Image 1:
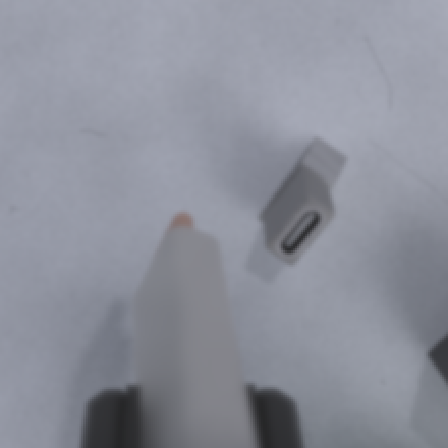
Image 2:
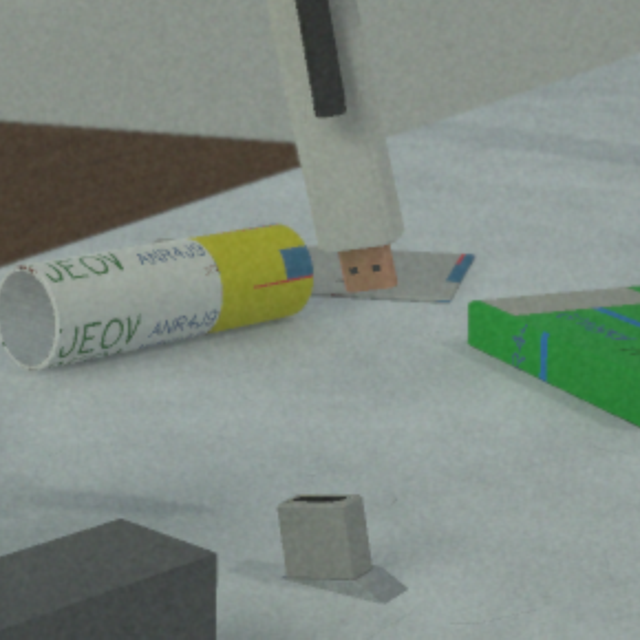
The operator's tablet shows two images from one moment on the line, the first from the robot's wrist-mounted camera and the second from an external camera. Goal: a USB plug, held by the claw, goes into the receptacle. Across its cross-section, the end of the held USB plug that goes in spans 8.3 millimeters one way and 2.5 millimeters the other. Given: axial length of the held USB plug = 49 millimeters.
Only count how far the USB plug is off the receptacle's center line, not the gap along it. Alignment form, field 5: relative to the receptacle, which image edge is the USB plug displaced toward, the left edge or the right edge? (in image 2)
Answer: Right edge
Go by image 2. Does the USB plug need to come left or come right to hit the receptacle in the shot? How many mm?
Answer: Left, 11.8 mm
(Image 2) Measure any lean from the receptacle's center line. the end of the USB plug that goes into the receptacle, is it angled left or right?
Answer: right
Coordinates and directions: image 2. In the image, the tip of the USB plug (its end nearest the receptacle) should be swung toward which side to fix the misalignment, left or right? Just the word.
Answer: left
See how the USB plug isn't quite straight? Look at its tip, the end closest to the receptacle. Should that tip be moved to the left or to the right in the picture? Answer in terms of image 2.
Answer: Left
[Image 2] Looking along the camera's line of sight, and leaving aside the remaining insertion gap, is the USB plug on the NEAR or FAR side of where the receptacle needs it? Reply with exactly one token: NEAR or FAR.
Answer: FAR
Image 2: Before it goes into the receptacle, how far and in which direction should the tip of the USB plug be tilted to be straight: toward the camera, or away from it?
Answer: 6° toward the camera
